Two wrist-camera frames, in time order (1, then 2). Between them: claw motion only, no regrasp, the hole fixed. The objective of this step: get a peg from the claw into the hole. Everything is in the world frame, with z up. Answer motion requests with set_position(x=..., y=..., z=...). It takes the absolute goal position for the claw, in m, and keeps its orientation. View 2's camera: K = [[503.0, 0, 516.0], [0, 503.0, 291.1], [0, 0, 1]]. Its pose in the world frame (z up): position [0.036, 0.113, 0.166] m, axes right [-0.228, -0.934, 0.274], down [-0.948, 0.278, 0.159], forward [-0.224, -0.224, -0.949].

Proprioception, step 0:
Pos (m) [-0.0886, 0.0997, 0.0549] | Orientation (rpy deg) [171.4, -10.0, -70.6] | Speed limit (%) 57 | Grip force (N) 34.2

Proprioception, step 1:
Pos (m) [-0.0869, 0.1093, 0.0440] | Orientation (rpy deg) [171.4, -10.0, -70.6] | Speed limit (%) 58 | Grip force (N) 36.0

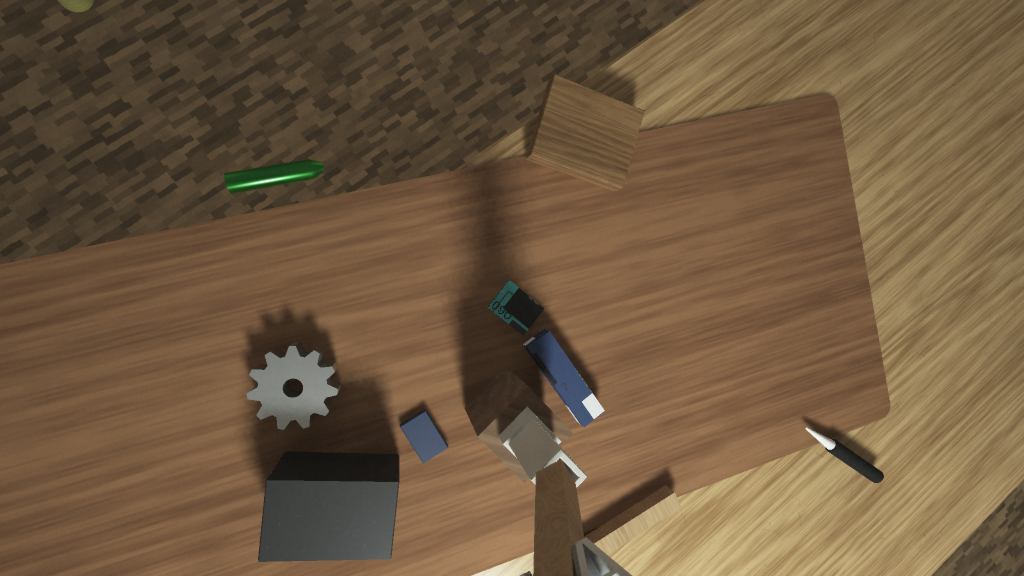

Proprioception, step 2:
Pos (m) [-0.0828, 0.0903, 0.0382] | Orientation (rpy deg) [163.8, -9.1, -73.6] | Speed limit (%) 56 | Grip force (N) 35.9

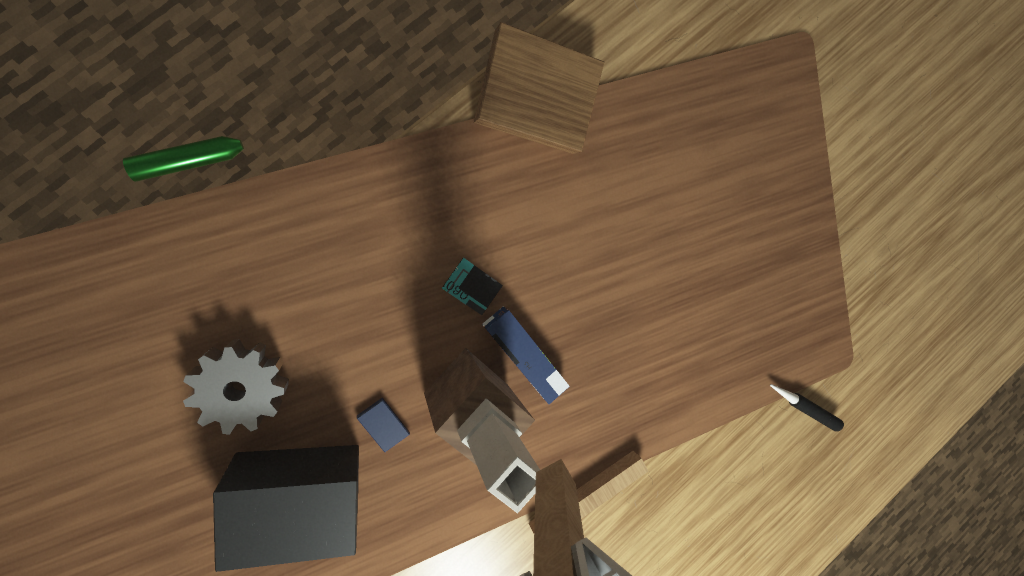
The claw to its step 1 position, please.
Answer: set_position(x=-0.0869, y=0.1093, z=0.0440)
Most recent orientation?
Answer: [163.8, -9.1, -73.6]
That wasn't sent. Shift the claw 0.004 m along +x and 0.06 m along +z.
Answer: set_position(x=-0.0788, y=0.0903, z=0.0982)
